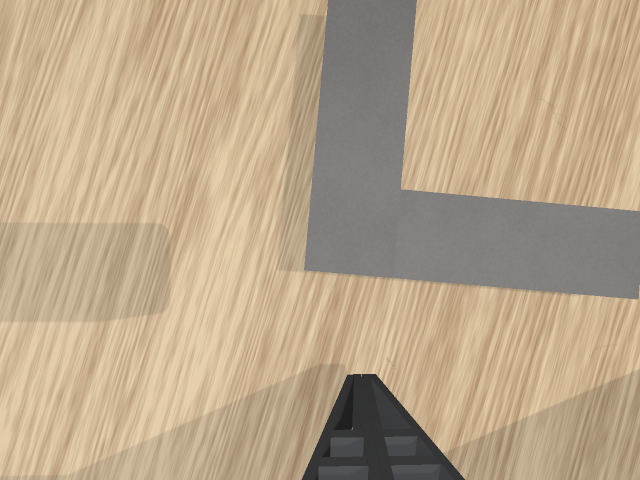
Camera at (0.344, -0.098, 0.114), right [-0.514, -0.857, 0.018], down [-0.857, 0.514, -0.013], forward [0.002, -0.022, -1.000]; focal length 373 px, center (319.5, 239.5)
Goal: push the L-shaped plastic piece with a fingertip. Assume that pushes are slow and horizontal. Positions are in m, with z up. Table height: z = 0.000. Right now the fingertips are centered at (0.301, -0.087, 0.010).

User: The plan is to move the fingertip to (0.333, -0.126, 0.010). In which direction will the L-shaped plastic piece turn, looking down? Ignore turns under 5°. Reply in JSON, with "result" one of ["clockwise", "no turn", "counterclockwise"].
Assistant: {"result": "no turn"}
